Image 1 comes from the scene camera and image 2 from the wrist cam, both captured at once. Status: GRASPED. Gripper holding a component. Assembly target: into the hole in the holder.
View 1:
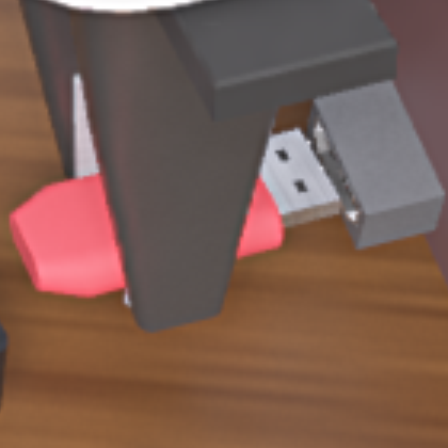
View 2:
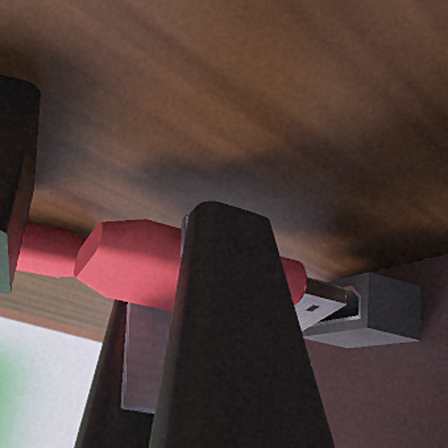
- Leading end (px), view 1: [320, 175]
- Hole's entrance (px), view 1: [335, 173]
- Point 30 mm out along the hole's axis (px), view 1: [127, 225]
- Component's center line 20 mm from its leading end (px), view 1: [182, 210]
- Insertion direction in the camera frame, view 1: [0.96, -0.20, 0.17]
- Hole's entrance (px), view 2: [331, 306]
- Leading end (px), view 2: [321, 308]
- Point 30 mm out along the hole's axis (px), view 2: [177, 267]
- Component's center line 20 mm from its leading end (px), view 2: [220, 283]
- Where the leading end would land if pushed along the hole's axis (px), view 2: [331, 310]
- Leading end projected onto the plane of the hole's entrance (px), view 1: [335, 171]
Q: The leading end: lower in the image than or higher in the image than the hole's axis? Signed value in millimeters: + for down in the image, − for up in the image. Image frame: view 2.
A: +0.7
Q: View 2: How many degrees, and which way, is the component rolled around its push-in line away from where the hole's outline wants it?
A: 15° counterclockwise.
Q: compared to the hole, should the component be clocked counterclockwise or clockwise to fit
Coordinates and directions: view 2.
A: clockwise
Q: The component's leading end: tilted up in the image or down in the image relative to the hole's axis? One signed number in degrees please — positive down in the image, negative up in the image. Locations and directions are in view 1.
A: 0
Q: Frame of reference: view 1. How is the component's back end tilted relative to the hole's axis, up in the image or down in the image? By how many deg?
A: 0°
